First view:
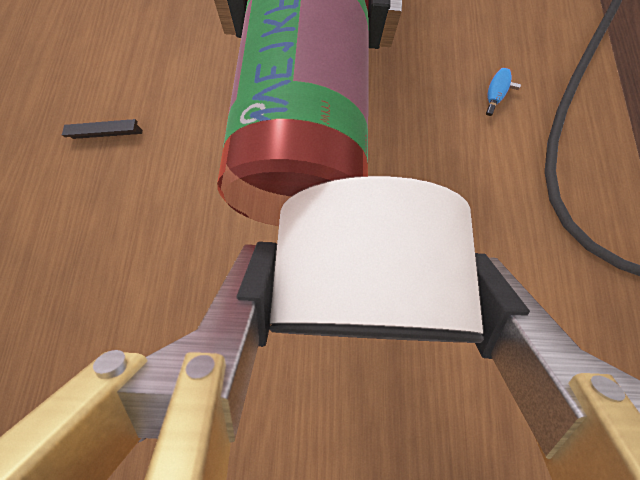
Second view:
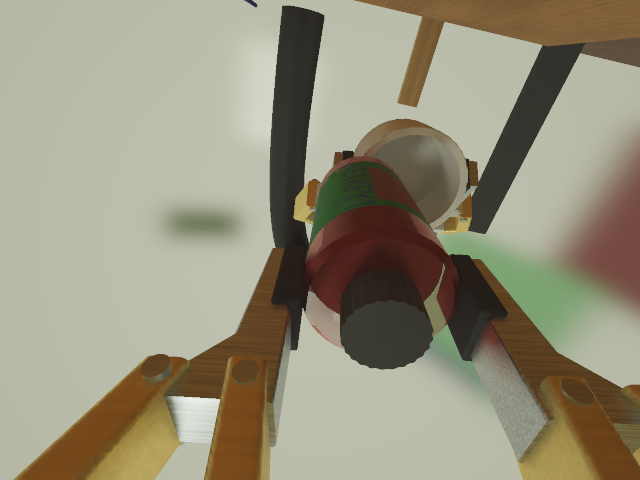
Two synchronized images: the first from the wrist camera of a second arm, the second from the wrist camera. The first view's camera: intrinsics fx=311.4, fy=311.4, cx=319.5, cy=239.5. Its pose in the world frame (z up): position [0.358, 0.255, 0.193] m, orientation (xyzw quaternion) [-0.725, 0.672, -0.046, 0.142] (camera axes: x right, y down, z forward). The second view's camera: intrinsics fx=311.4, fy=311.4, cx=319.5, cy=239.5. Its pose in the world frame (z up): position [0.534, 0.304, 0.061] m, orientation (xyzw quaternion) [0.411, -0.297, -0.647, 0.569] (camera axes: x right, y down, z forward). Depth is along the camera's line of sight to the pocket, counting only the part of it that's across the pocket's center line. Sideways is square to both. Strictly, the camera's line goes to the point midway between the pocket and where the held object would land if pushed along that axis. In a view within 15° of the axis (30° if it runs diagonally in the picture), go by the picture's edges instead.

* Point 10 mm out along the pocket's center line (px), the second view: (414, 192)
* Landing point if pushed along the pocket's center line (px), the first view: (292, 206)
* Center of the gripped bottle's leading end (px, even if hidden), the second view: (360, 197)
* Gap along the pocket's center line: 0.2 mm
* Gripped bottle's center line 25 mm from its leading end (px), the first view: (299, 130)
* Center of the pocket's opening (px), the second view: (409, 185)
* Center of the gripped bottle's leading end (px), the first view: (292, 205)
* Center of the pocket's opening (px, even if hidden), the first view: (370, 220)
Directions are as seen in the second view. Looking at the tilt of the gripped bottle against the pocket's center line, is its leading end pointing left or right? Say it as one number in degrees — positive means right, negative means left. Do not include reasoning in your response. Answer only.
0
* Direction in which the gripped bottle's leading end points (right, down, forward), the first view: [-0.05, 0.95, -0.30]
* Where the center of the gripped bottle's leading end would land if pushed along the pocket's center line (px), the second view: (360, 197)
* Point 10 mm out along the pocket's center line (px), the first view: (370, 190)
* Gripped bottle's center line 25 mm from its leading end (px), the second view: (363, 216)
